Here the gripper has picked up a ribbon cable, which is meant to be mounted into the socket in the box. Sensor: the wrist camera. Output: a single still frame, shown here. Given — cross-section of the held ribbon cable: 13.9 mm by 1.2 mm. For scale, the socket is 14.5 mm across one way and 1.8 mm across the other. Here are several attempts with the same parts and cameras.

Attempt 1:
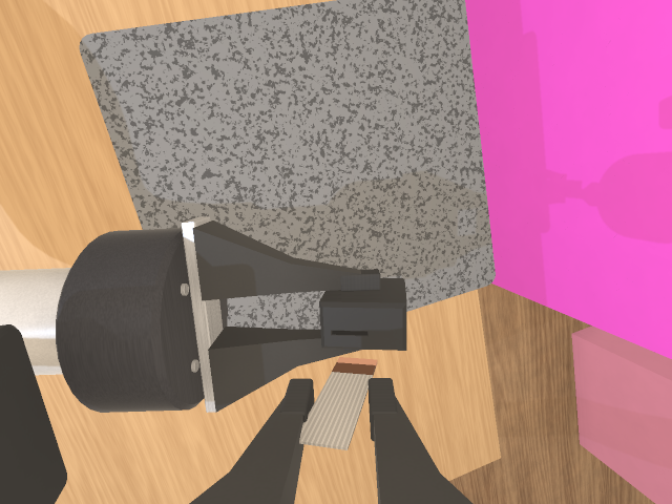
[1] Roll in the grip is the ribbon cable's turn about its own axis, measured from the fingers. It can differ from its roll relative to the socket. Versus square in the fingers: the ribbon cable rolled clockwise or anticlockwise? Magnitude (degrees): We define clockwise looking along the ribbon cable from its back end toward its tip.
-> 2° anticlockwise
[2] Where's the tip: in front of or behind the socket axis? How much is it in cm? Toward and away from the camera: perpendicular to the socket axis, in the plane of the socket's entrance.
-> 0.1 cm behind
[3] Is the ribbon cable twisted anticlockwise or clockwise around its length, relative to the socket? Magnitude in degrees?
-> 2° anticlockwise
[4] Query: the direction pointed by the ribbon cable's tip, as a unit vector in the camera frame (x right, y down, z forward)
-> [0.27, -0.21, 0.94]

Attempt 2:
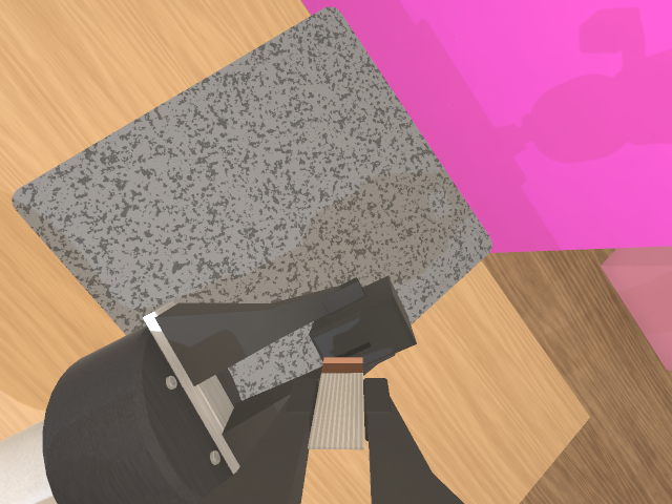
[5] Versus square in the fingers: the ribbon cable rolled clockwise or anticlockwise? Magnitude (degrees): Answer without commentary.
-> 0°
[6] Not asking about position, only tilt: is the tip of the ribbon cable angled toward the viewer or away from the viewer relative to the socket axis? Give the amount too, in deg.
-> 3° toward
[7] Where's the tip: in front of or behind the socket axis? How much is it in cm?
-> 0.1 cm behind
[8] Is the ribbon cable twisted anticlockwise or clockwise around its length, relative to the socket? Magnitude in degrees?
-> 25° clockwise
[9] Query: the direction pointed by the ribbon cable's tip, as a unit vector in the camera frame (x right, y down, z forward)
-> [0.06, -0.22, 0.97]

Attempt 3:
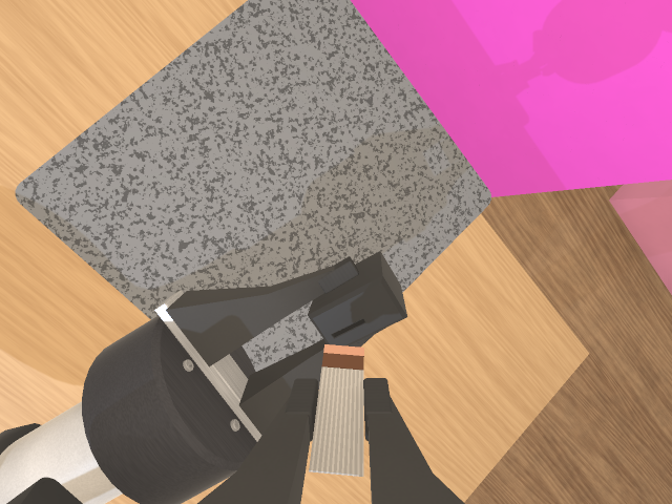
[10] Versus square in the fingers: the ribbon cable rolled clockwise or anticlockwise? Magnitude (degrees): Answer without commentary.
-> 6° clockwise
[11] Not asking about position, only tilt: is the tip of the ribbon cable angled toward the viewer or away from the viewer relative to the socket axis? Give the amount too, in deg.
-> 14° toward
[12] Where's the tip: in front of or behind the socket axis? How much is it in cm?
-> 0.2 cm in front
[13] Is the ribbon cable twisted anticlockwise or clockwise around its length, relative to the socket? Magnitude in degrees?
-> 35° clockwise
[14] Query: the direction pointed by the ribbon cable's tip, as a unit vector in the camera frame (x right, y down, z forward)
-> [0.07, -0.51, 0.86]

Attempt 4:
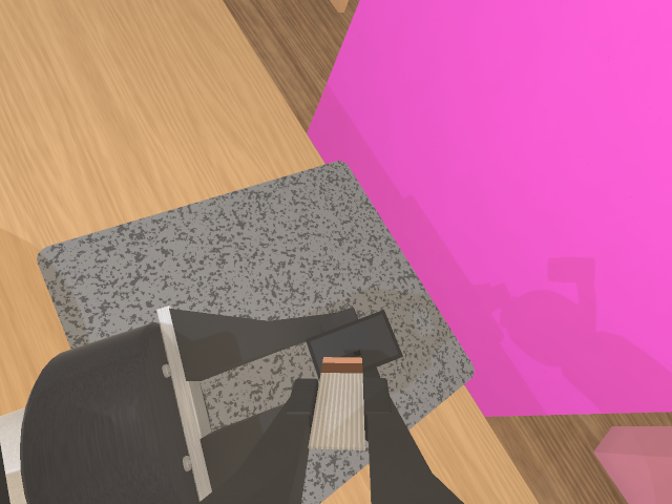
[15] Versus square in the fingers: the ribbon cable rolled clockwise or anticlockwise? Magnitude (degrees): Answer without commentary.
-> 2° clockwise
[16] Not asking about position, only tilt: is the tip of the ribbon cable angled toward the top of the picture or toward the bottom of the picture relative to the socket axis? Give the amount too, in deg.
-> 29° up
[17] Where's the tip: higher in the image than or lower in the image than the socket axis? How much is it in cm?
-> 0.0 cm
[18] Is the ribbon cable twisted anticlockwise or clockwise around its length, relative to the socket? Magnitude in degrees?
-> 21° clockwise
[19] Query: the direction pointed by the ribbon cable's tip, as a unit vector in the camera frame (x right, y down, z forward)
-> [0.05, -0.22, 0.97]

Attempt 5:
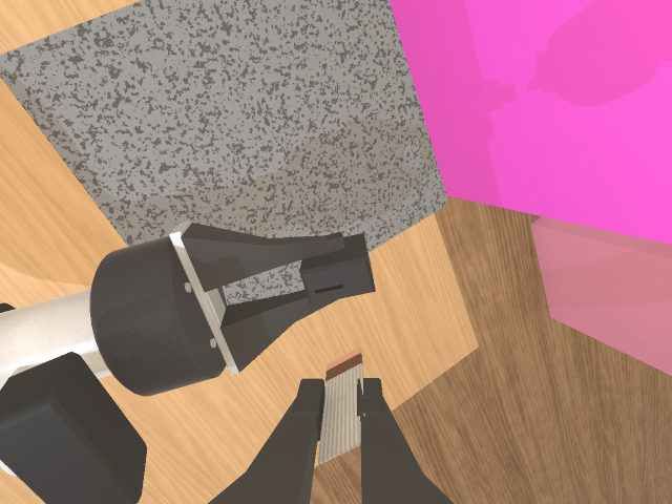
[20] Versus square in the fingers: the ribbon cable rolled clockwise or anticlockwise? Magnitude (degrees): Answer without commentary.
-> 29° anticlockwise
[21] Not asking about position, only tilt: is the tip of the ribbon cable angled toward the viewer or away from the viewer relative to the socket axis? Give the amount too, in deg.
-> 8° away
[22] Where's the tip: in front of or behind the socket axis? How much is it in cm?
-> 0.4 cm in front
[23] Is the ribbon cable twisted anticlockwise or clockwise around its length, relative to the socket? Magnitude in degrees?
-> 18° anticlockwise
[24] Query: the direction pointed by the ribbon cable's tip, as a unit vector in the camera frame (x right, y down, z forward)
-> [0.03, -0.26, 0.96]

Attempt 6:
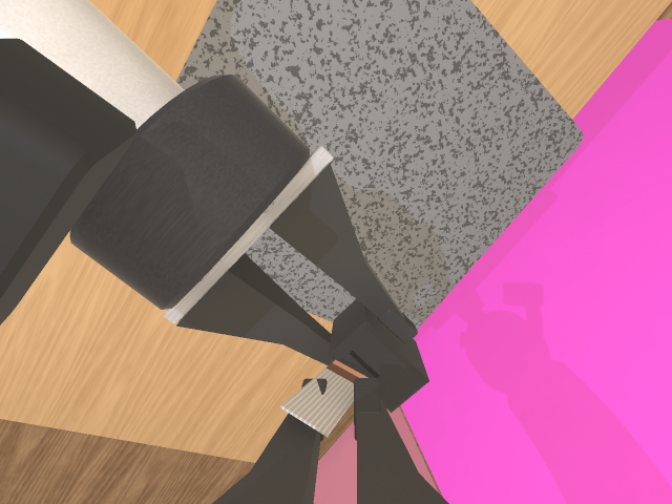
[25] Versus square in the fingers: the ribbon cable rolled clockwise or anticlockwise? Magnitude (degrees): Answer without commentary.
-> 25° clockwise
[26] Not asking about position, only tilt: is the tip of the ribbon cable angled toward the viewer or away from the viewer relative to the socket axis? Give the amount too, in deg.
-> 14° away
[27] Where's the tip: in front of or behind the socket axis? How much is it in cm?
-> 0.2 cm in front
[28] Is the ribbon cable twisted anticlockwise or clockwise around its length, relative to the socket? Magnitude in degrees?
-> 24° anticlockwise
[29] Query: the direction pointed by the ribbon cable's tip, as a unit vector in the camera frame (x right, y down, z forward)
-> [0.31, 0.02, 0.95]

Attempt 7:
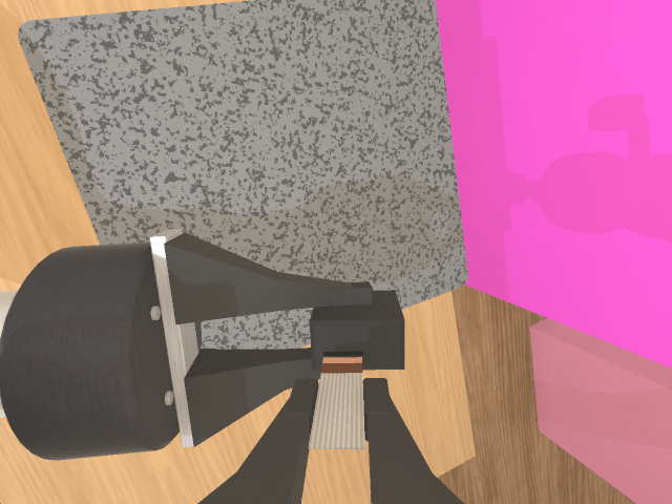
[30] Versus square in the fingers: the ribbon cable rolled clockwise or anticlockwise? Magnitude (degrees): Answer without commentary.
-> 0°
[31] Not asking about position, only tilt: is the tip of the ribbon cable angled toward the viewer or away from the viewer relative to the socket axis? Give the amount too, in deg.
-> 0°
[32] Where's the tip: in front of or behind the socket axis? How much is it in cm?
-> 0.0 cm
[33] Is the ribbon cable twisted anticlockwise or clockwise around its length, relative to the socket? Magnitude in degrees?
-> 0°
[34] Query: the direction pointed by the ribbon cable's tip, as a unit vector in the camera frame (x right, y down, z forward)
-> [0.05, -0.22, 0.97]
